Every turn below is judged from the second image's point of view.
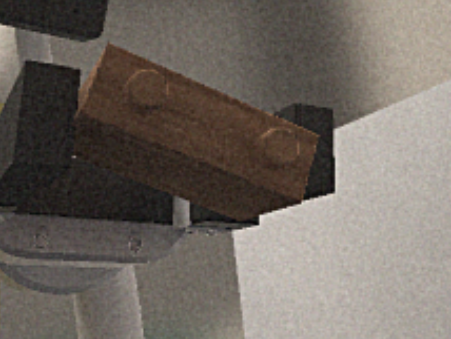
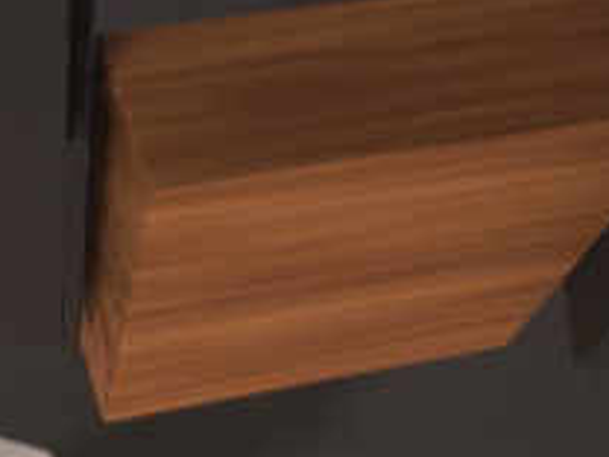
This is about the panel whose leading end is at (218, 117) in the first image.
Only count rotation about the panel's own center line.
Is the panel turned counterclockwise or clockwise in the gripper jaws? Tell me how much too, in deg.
Counterclockwise, 16°
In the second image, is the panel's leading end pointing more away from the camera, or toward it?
Away
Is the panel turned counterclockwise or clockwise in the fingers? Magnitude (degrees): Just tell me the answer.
Counterclockwise, 16°
